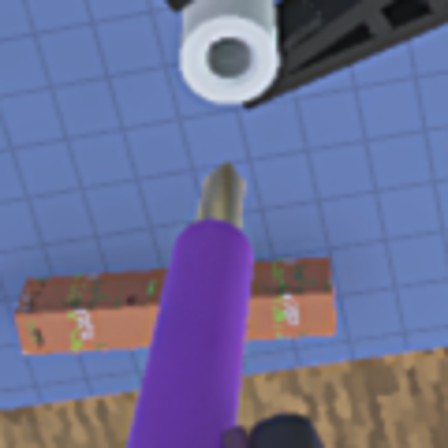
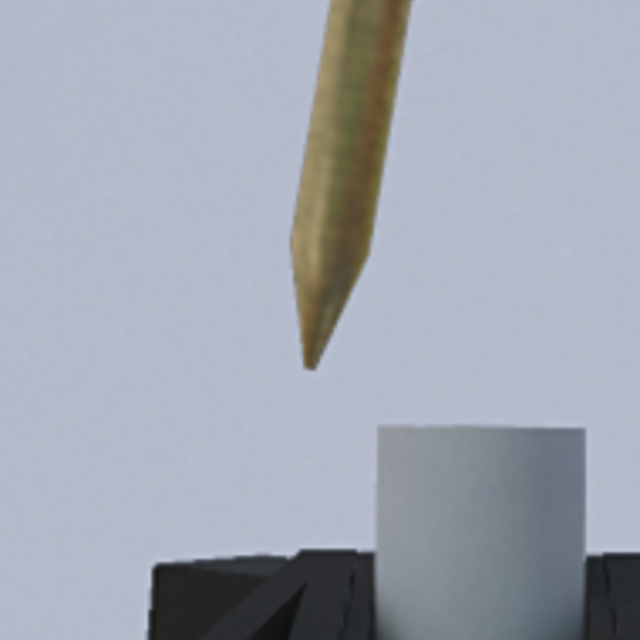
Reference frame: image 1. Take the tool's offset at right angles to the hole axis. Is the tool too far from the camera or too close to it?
Too far from the camera, by 15.1 mm.
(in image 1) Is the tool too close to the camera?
No.
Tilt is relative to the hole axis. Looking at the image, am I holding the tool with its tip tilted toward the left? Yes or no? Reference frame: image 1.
No
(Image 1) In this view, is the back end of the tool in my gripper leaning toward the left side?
Yes
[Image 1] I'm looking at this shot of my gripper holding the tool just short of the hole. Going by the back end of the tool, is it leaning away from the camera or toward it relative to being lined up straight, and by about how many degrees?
Toward the camera, 8°
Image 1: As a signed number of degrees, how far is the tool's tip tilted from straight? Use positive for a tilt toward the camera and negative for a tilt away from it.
-8°
